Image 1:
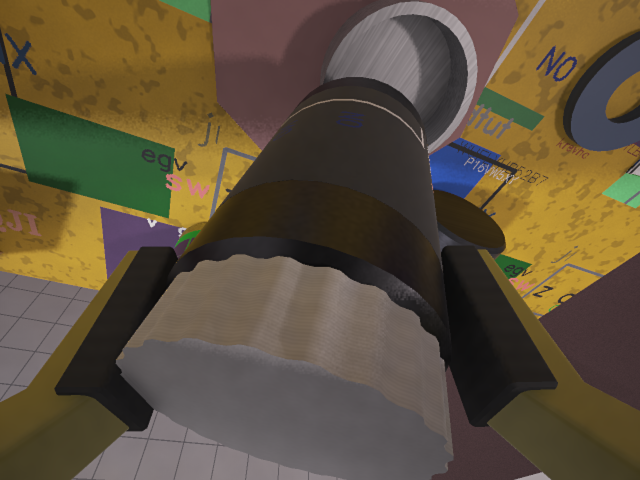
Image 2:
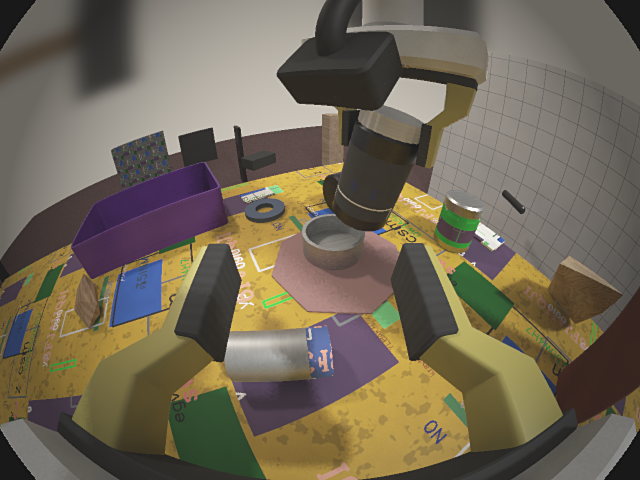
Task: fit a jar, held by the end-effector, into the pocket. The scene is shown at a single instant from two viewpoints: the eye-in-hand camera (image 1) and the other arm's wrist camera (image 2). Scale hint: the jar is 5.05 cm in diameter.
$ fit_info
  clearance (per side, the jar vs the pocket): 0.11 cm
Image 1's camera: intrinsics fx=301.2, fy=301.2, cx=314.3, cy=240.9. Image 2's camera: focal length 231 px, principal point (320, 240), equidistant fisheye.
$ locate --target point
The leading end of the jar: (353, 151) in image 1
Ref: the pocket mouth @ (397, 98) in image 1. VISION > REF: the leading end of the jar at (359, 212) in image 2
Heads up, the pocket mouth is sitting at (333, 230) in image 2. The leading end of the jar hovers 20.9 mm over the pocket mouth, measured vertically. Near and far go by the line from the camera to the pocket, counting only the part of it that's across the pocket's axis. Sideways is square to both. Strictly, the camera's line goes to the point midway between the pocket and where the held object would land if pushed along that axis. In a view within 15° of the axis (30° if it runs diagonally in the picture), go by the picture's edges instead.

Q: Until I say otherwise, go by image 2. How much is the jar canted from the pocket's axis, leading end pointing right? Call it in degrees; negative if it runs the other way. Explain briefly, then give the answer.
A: Leading end at (359, 212)
50 mm back along its center line: (377, 163)
If it were straight, that would be at (364, 158)
The difference has a component of 12.9 px right
At about 1.28 px/mm, that's 12.9 / 1.28 = 10.1 mm
Its back end leans asin(10.1 / 50) = 12° that way, so its leading end points left
Answer: -12
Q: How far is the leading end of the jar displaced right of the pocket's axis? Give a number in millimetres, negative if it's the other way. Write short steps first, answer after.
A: Leading end at (359, 212), pocket at (333, 230)
Gap along the axis ≈ 20.9 mm
Pushed straight in, it lands at (357, 232)
Its miss has a component of 23.7 px right
Scale that way ≈ 1.06 px/mm
Offset = 23.7 / 1.06 = 22.4 mm
Answer: 22.4
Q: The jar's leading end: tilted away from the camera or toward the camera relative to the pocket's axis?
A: away
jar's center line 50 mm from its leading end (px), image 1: (327, 241)
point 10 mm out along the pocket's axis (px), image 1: (403, 106)
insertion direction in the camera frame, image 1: [-0.02, -0.67, 0.75]
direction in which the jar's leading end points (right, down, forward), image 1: [0.22, -0.66, 0.72]
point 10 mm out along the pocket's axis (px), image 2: (334, 221)
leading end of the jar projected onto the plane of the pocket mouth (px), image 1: (347, 129)
